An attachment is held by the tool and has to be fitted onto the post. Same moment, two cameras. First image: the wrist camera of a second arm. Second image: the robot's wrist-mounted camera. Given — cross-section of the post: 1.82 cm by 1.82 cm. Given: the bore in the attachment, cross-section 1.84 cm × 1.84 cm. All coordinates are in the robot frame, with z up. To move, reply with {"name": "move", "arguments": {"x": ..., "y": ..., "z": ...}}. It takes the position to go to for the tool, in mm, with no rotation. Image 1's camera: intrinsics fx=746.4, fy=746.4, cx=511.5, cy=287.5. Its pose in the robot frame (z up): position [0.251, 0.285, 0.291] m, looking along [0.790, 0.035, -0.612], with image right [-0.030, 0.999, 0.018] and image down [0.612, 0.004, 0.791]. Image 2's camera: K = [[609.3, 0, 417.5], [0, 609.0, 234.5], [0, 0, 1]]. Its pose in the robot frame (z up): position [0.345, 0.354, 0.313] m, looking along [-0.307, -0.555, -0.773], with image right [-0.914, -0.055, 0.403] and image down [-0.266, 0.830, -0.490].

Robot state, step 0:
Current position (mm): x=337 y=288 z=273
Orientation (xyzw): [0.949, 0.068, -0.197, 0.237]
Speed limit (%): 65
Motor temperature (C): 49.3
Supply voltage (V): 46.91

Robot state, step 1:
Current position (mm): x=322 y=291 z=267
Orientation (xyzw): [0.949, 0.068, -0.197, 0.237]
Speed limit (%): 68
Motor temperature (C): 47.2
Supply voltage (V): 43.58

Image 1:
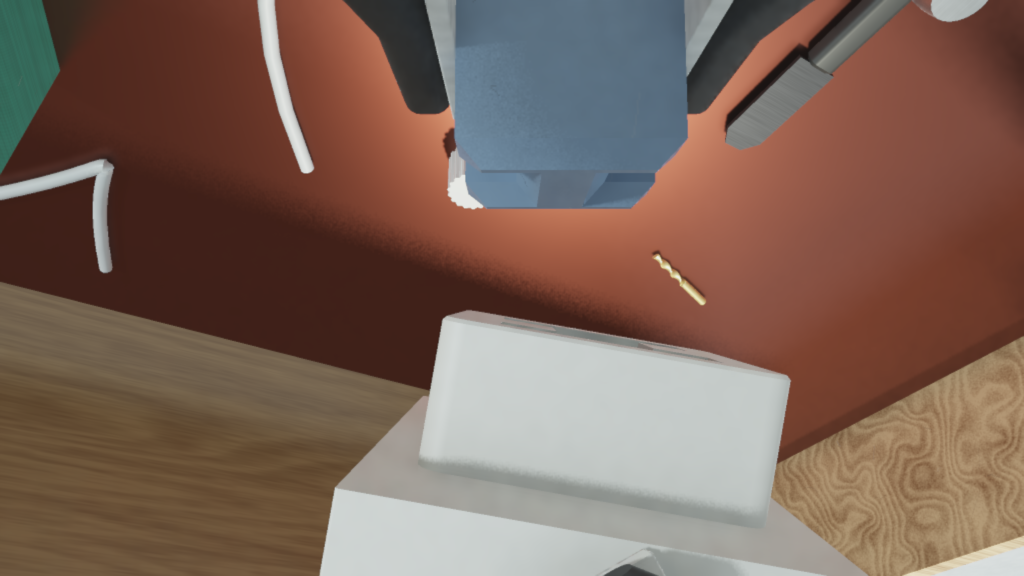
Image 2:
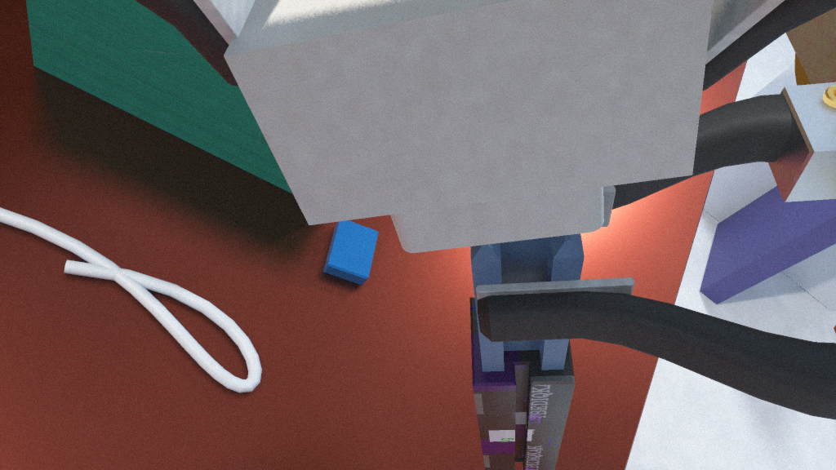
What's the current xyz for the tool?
x=322 y=291 z=267
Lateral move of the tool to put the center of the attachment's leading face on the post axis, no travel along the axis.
{"name": "move", "arguments": {"x": 318, "y": 287, "z": 269}}
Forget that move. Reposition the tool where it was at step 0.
{"name": "move", "arguments": {"x": 337, "y": 288, "z": 273}}
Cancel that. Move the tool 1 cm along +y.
{"name": "move", "arguments": {"x": 322, "y": 301, "z": 267}}
